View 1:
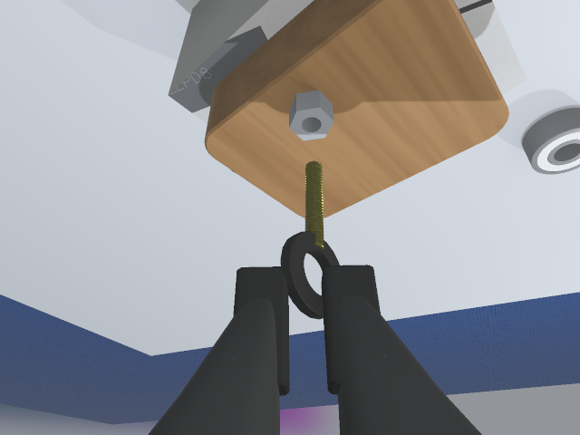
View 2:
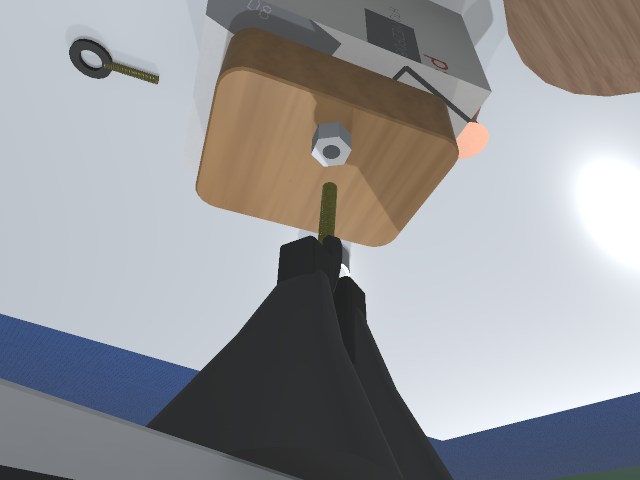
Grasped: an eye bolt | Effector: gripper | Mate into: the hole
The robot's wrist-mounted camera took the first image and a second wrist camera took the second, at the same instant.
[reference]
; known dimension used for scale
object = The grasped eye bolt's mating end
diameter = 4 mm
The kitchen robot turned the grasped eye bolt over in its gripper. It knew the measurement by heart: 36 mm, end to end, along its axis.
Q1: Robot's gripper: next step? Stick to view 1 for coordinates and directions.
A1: It's lined up and straight, so push it straight in.

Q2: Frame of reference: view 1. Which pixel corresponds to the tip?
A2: [313, 166]

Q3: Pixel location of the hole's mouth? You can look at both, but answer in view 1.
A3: [311, 124]

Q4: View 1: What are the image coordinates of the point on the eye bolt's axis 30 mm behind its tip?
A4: [314, 284]

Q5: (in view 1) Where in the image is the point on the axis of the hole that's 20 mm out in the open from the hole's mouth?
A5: [314, 185]

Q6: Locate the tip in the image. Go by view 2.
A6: [329, 187]

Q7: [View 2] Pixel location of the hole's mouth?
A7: [331, 152]

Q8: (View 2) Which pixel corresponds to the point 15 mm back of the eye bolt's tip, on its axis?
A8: [326, 230]

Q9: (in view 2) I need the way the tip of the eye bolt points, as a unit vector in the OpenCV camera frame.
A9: [0.05, -0.77, 0.64]

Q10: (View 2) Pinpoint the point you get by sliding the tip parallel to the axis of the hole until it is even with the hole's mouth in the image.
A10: [330, 152]

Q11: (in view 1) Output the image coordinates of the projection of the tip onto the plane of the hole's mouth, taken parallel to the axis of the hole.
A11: [311, 125]

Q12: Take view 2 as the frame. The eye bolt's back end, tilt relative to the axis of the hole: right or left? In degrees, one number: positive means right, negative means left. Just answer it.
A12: -2.3
